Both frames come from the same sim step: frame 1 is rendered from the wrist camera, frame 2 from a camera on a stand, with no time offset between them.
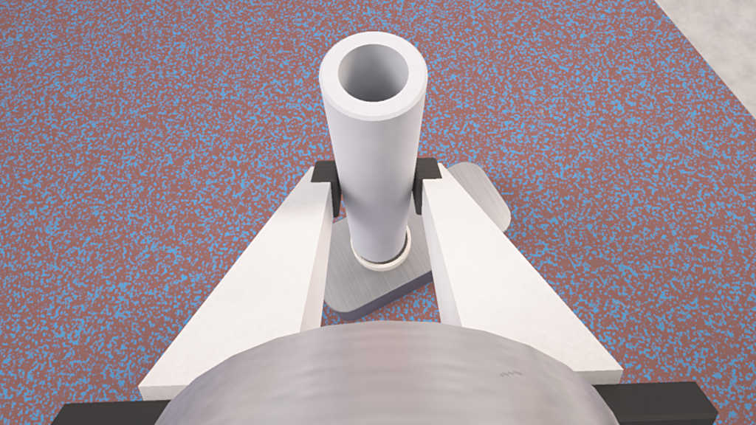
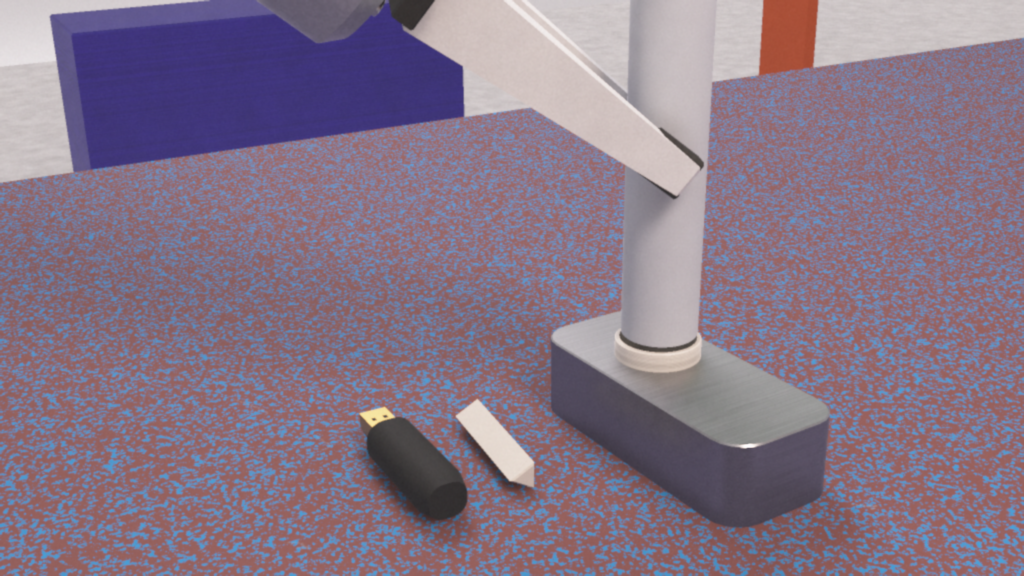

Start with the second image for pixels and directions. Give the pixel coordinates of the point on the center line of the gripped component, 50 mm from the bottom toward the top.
x=666, y=165
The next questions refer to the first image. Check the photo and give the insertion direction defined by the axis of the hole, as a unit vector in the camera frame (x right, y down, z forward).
[0.04, 0.37, 0.93]
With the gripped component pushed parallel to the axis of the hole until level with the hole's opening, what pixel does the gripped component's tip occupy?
x=378, y=237
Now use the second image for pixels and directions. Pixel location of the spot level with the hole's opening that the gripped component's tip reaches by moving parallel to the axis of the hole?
x=658, y=334
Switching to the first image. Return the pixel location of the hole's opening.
x=380, y=238
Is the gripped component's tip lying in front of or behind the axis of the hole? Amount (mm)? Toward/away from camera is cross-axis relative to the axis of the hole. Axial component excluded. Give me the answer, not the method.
behind, 0.6 mm
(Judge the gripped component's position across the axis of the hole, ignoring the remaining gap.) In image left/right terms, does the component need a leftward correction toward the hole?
No
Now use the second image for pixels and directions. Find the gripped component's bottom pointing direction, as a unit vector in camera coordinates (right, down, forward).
[0.01, 0.91, 0.42]
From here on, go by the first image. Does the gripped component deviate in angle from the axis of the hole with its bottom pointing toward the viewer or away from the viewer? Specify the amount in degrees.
away, 1 deg
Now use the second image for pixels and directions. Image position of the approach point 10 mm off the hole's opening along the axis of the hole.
x=659, y=304
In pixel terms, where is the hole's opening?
x=658, y=336
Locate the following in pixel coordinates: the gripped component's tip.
x=659, y=329
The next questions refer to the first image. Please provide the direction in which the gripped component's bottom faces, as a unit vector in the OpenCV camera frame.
[0.00, 0.37, 0.93]
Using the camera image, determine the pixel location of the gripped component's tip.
x=378, y=236
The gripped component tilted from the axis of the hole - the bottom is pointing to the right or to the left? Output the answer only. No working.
left
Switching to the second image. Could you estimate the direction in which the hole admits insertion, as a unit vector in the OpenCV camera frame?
[0.01, 0.93, 0.38]
